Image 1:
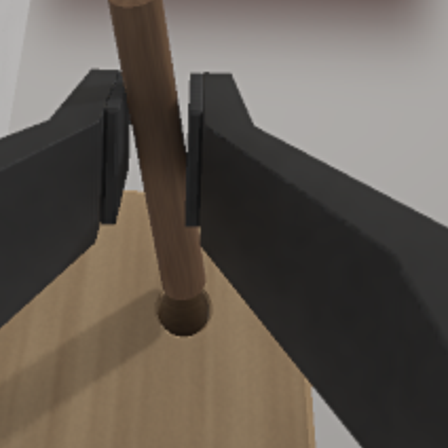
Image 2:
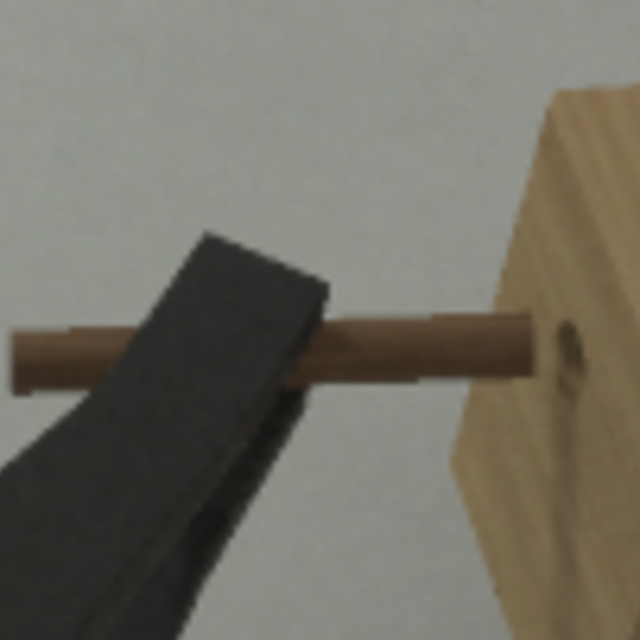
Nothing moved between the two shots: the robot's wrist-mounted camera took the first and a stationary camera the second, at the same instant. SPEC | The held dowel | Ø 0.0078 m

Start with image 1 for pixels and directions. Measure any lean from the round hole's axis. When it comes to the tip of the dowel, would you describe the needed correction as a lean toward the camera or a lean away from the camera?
Away
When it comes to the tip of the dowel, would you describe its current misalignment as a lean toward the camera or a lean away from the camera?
Toward
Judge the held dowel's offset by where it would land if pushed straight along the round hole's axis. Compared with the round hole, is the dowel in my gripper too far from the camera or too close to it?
It's too far from the camera.
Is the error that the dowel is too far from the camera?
Yes
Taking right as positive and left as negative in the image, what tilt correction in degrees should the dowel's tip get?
-9.3°
